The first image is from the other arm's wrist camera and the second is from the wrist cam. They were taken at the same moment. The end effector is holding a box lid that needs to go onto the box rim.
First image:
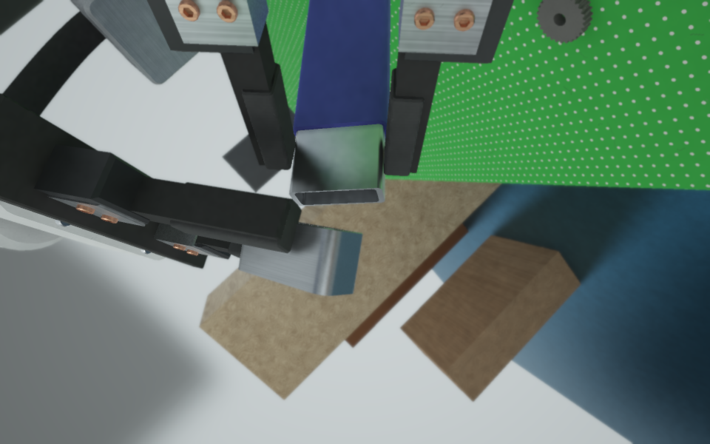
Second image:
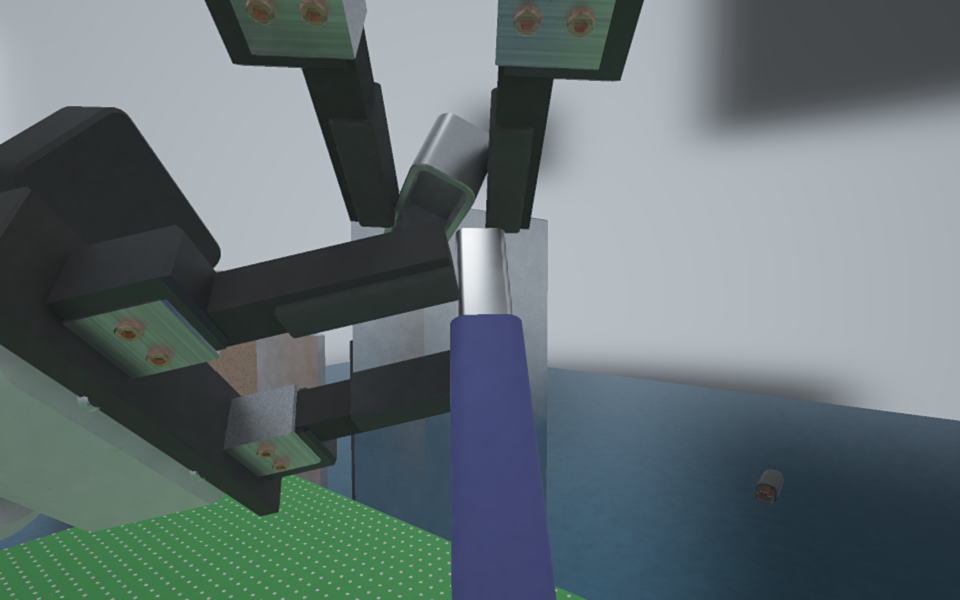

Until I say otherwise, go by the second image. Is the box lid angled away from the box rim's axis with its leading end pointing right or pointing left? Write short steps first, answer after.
Leading end at (424, 219)
10 mm back along its center line: (439, 189)
If it were straight, that would be at (425, 193)
The difference has a component of 13.7 px right
At about 4.0 px/mm, that's 13.7 / 4.0 = 3.4 mm
Its rear end leans asin(3.4 / 10) = 20° that way, so its leading end points left
=> left
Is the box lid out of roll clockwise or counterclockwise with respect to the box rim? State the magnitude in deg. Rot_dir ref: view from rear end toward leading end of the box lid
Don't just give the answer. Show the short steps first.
Across its leading end, its midline runs from (394, 203) to (453, 234)
Matched to the box rim, that would run from (394, 211) to (455, 226)
So it's rolled about 23° counterclockwise
=> counterclockwise, 23°
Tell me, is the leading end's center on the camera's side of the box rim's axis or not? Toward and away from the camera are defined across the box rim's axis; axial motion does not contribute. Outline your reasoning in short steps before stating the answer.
The second image: leading end at (424, 219), box rim at (478, 278)
The first image: leading end at (302, 223), box rim at (337, 197)
Let g be the gap along the axis, d the offset away from the second image's camera, and s the offset to the right in the second image
s ≈ -12.6 mm
In the second image it looks 15.1 mm out along the axis: 0.72 g - 0.69 d - 0.05 s = 15.1
In the first image it looks -9.4 mm across the axis (right is positive): 0.96 d + 0.27 s = -9.4
Solving: g = 14.1 mm, d = -6.2 mm
=> yes
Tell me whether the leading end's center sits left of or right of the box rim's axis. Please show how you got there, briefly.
Leading end at (424, 219), box rim at (478, 278)
Gap along the axis ≈ 14.1 mm
Pushed straight on, it lands at (422, 259)
Its miss has a component of 55.6 px left
Scale that way ≈ 4.41 px/mm
Offset = 55.6 / 4.41 = 12.6 mm
=> left
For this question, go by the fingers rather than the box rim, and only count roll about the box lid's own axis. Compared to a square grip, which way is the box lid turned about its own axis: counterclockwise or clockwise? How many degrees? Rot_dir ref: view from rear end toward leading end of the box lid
counterclockwise, 21°
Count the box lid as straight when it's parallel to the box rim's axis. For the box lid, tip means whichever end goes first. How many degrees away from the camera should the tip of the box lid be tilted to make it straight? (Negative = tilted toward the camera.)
-12°
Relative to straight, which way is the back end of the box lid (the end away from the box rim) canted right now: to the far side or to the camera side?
Camera side
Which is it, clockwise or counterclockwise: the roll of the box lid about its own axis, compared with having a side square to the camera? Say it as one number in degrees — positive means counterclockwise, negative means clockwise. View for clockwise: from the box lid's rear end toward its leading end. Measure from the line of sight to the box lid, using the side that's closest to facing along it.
1
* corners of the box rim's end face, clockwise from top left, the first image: (287, 192), (381, 187), (385, 202), (297, 206)
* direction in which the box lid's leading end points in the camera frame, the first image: [0.16, -0.99, 0.01]
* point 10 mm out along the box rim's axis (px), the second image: (477, 249)
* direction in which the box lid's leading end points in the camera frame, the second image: [-0.31, 0.82, -0.48]
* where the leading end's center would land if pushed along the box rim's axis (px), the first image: (307, 180)
